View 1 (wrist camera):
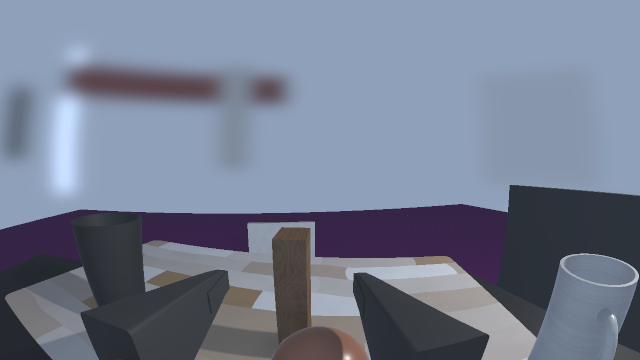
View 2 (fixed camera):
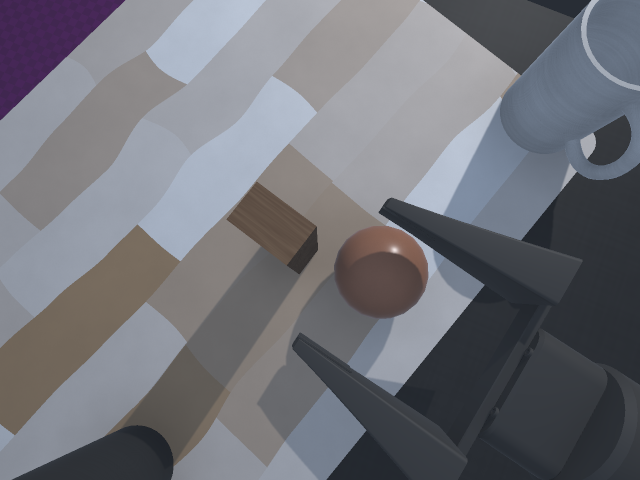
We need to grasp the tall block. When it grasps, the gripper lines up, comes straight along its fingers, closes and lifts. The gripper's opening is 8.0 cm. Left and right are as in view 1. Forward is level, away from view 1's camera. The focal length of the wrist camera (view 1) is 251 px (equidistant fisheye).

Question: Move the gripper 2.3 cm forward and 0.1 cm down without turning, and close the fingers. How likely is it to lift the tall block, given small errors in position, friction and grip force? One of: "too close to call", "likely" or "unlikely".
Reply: too close to call

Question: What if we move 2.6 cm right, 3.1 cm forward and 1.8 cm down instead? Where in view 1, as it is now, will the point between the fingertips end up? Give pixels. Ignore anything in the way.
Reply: [329, 286]

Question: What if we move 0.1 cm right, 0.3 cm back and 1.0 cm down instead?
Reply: [291, 299]

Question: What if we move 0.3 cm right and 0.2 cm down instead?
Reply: [293, 285]

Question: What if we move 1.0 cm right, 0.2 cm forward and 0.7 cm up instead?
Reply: [305, 271]

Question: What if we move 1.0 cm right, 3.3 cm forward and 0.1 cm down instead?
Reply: [307, 265]

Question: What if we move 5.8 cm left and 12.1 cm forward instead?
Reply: [250, 233]

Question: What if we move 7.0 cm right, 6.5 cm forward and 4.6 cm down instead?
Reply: [374, 294]

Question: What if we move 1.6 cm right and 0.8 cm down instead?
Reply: [314, 294]
